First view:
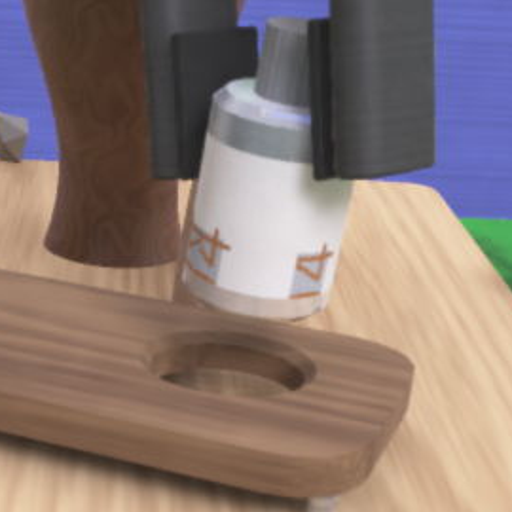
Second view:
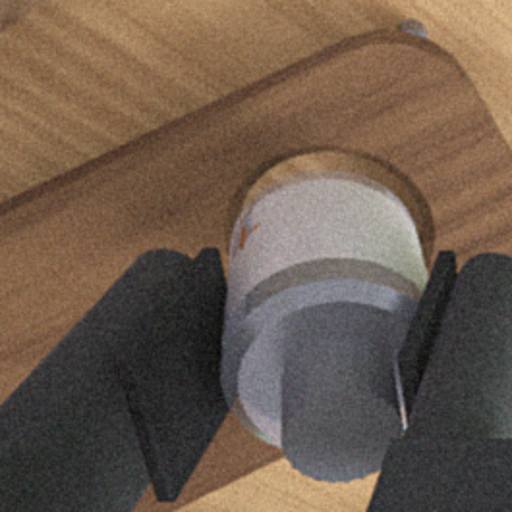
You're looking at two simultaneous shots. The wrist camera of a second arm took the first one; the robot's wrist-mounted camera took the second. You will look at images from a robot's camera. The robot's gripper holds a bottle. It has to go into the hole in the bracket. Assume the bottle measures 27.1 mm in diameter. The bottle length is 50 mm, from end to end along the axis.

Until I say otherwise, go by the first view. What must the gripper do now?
Tilt the bottle's tail end 4° to the left and 3° away from the viewer, pivoting on its leading end. Move the bottle 3.3 mm to the left and 3.7 mm toward the viewer. Then slide it straight in.
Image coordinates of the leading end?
(253, 298)
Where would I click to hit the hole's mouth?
(227, 361)
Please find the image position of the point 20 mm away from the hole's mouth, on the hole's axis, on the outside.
(239, 259)
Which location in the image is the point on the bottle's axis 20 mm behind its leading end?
(273, 195)
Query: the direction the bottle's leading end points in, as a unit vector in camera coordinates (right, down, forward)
[-0.11, 0.86, 0.50]
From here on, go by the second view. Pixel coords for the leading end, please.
(326, 243)
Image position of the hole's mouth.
(332, 237)
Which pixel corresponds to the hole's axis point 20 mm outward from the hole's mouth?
(327, 297)
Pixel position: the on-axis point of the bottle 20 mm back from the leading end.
(332, 308)
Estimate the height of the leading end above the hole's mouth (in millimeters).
11.7
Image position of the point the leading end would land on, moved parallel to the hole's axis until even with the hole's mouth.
(330, 210)
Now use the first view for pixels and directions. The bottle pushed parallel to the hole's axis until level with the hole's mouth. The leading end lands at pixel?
(245, 356)
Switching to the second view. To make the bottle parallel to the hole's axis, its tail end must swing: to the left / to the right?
left
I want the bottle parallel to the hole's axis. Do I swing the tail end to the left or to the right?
left
